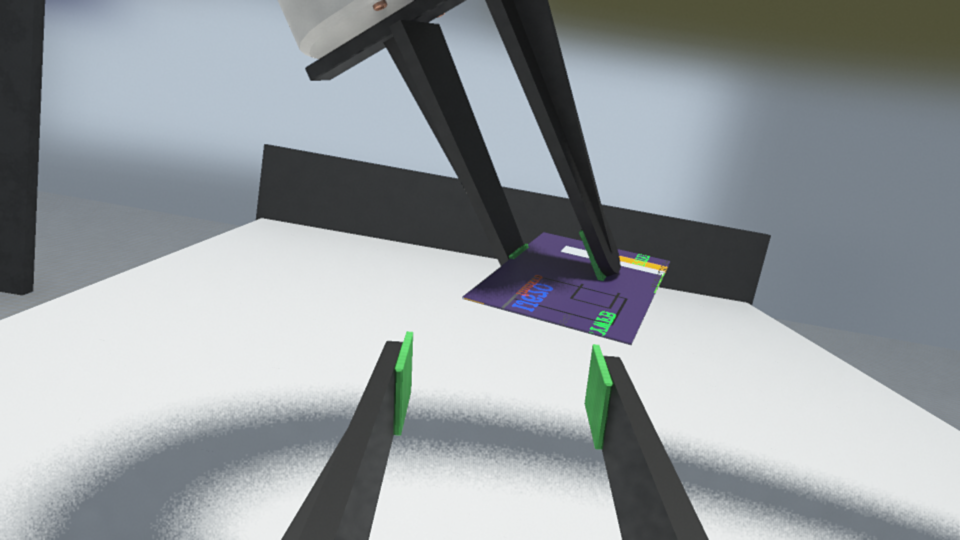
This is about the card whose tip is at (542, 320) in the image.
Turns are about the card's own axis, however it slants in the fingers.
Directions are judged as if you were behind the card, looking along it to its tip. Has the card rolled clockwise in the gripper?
no
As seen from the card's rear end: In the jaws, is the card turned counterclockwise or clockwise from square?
counterclockwise
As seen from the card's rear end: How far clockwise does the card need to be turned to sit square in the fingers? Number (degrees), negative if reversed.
32
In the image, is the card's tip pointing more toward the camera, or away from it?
toward
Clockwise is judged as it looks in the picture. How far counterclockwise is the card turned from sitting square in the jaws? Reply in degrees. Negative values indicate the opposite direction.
-32
